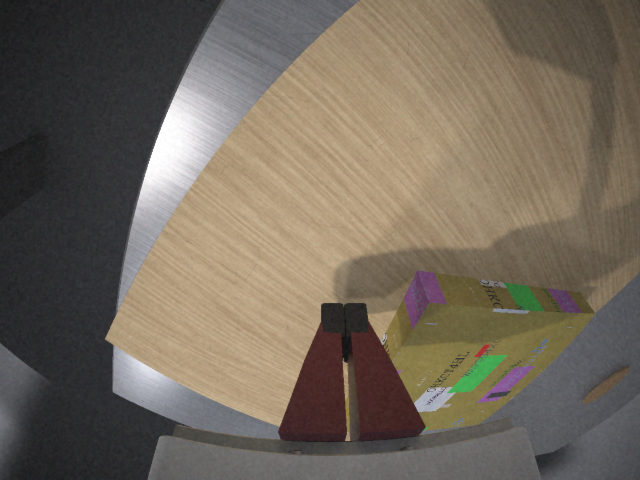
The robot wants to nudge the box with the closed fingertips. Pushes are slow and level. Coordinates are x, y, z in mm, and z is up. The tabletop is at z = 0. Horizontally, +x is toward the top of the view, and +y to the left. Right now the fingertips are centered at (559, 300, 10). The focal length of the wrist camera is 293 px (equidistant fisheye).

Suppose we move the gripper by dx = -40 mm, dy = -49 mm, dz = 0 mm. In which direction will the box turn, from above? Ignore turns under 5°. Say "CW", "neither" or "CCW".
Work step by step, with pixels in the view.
The push goes from (342, 317) to (421, 358).
In the view, it goes mostly right.
The center of mass is at (461, 376).
The push's line passes through the center of mass.
Pushing right, through the center of mass, slides it with almost no turn.
Answer: neither
